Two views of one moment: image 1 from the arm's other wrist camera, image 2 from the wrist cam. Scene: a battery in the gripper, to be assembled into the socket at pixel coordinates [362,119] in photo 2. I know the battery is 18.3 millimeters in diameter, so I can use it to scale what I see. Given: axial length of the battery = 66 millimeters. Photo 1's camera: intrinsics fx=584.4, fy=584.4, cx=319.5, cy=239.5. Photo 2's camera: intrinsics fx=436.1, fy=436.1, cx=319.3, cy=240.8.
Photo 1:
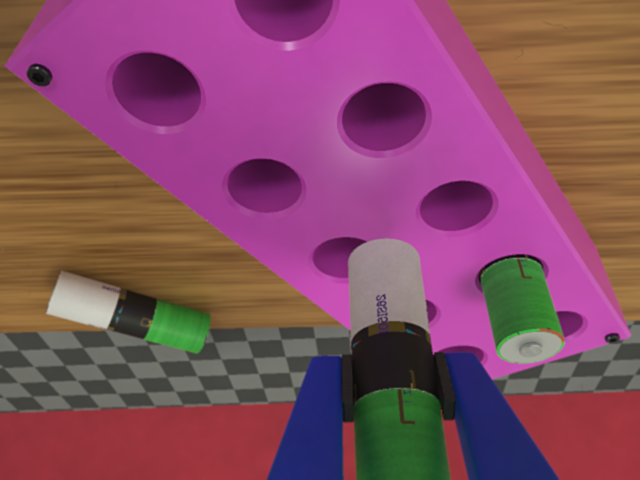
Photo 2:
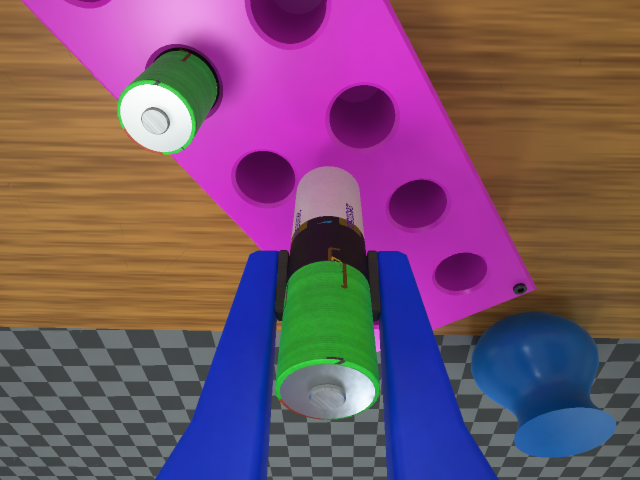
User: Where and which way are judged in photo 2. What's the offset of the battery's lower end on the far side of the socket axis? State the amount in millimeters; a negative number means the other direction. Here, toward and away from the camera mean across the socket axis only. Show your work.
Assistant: Photo 2: tip at (328, 193), socket at (362, 119)
Photo 1: tip at (383, 261), socket at (345, 261)
Let g be the gap along the axis, d the offset away from photo 2's camera, and s the offset to the right in photo 2
s ≈ -11.3 mm
In photo 2 it looks 18.6 mm out along the axis: 0.38 g + 0.92 d + 0.1 s = 18.6
In photo 1 it looks 0.2 mm out along the axis: 0.78 g - 0.63 d + 0.06 s = 0.2
Solving: g = 13.8 mm, d = 15.7 mm
So: 15.7
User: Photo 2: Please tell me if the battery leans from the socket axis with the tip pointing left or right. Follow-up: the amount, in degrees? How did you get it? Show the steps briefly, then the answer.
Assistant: Tip at (328, 193)
50 mm back along its center line: (327, 326)
If it were straight, that would be at (327, 325)
The difference has a component of 0.1 px left
At about 4.99 px/mm, that's 0.1 / 4.99 = 0.0 mm
Its back end leans asin(0.0 / 50) = 0° that way
So: 0 degrees
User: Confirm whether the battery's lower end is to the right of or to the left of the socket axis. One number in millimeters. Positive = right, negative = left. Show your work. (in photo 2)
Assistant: Tip at (328, 193), socket at (362, 119)
Gap along the axis ≈ 13.8 mm
Pushed straight in, it lands at (328, 170)
Its miss has a component of 37.3 px left
Scale that way ≈ 3.3 px/mm
Offset = 37.3 / 3.3 = 11.3 mm
So: -11.3
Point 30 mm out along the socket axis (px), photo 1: (348, 350)
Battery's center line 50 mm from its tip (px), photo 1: (400, 453)
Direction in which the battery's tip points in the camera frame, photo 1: [0.00, -0.75, 0.66]
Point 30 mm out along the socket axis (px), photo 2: (370, 169)
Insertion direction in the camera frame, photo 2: [0.02, -0.61, 0.79]
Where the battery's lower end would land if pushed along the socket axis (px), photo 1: (380, 221)
